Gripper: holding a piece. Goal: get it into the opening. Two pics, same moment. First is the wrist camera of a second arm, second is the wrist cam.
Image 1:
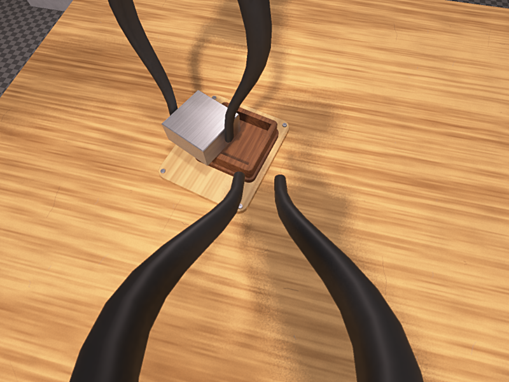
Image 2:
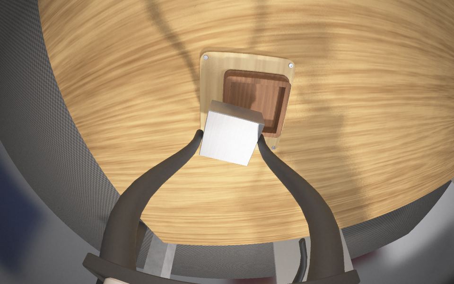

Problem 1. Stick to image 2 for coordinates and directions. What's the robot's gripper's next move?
Turn the piece 11.0° counterclockwise, as seen from its rear end. Move the piece 23 mm right and 13 mm toward the camera. Then push it straight in.
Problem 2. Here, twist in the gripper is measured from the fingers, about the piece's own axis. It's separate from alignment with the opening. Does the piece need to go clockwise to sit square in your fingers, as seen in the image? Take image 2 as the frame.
No
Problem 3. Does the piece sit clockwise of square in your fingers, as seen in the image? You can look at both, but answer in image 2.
Yes
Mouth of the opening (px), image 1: (236, 134)
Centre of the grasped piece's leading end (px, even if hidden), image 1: (204, 135)
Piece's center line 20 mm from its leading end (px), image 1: (200, 120)
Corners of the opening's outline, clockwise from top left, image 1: (225, 106), (271, 124), (248, 165), (199, 144)
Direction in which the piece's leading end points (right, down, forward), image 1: [0.01, 0.43, 0.90]
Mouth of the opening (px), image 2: (255, 109)
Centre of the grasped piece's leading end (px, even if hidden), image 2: (230, 127)
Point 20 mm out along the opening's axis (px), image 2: (258, 119)
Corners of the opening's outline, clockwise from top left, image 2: (231, 81), (285, 87), (275, 133), (227, 129)
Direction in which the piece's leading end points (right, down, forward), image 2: [0.06, -0.56, 0.82]
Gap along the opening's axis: 6 mm
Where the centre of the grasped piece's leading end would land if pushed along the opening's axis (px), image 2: (230, 123)
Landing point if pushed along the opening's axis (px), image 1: (206, 139)
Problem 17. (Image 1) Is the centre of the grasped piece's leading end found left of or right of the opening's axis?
Left
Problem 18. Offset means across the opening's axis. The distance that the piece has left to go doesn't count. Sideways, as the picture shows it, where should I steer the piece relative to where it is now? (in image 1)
Further right
